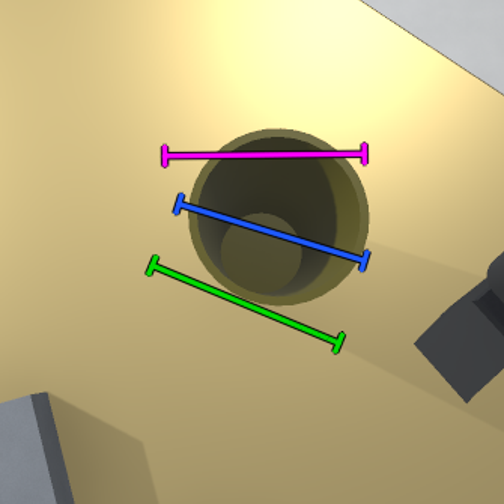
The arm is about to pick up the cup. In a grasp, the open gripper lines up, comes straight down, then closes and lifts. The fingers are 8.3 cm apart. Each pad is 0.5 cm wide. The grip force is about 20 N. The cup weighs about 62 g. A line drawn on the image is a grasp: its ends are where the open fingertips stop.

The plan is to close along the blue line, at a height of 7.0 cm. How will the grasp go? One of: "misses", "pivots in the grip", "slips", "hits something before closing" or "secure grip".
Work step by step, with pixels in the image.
Open fingertips: [178, 203] and [364, 260]
Way in: clear.
The fingers overlap it by 3.0 cm from their tips.
Width at the pads: 6.9 cm
Once gripped, the pads press on it head-on.
Weight: about 62 g
Center of mass: [268, 238], 0.2 cm horizontally from the middle of where it's gripped
The pads can hold that.
Answer: secure grip
